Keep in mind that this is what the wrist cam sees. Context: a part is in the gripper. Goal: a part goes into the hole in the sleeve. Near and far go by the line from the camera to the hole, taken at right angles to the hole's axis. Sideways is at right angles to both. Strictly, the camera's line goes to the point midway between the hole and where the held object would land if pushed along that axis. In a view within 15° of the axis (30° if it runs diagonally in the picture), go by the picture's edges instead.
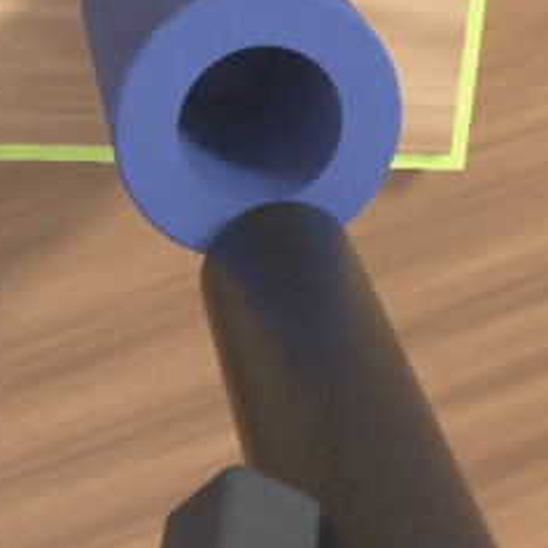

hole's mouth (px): (261, 125)
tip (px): (279, 275)
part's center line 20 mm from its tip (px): (318, 381)
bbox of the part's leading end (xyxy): [200, 200, 357, 348]
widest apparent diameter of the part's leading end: 162 px
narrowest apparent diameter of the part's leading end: 142 px
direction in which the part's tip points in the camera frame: [-0.27, -0.21, 0.94]
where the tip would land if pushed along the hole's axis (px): (276, 268)
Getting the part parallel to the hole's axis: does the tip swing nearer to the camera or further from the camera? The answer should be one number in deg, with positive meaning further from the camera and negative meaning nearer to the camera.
1
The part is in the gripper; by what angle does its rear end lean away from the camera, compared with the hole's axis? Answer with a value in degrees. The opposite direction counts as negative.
1
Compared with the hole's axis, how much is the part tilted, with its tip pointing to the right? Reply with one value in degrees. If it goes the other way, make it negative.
1
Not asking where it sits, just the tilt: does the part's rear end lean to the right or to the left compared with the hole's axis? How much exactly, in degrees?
left, 1°
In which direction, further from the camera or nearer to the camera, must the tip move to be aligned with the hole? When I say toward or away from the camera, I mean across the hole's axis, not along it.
nearer
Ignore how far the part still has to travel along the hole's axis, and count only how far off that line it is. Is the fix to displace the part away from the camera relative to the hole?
No
